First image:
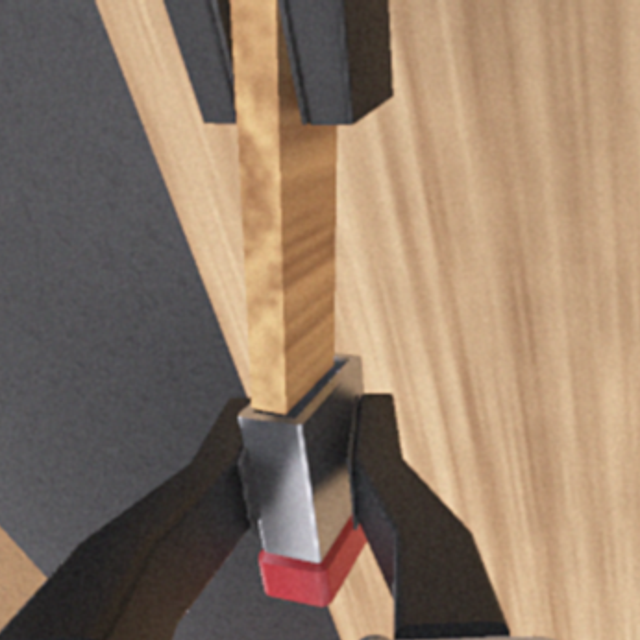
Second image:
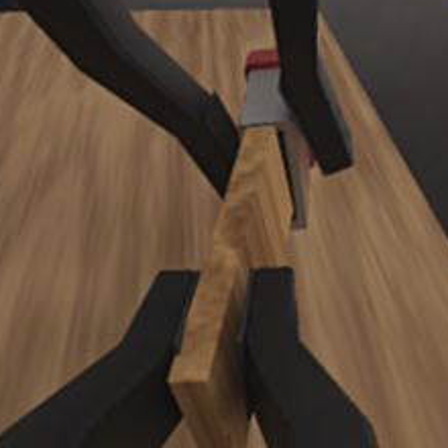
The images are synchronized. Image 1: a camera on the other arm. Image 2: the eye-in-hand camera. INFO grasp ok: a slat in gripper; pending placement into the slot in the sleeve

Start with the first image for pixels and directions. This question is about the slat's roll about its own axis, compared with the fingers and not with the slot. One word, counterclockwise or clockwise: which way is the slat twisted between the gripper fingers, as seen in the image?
counterclockwise
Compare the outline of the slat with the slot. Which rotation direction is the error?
Counterclockwise
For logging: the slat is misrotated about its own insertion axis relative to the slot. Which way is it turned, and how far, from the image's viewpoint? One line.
counterclockwise 2 degrees
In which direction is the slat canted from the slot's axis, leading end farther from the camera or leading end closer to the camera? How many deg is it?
closer, 1 degree
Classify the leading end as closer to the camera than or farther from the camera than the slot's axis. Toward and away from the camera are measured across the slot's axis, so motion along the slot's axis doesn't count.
closer
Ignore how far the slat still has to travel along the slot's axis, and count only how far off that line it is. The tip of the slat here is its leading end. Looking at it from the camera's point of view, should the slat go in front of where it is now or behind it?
behind
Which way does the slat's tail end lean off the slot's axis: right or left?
right
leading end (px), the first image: (295, 385)
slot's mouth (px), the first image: (304, 383)
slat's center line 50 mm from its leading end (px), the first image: (291, 112)
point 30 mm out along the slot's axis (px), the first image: (285, 239)
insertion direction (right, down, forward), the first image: [0.02, 0.85, 0.53]
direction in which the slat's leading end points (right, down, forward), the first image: [-0.08, 0.86, 0.50]
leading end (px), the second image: (270, 169)
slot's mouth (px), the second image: (274, 179)
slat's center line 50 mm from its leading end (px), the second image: (237, 303)
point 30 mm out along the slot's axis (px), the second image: (266, 245)
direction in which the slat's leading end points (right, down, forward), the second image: [0.04, -0.69, 0.72]
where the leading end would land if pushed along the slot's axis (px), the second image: (271, 166)
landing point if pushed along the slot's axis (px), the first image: (296, 392)
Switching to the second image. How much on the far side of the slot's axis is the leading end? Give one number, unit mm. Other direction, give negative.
-3.7
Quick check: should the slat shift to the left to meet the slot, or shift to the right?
It should shift to the right.
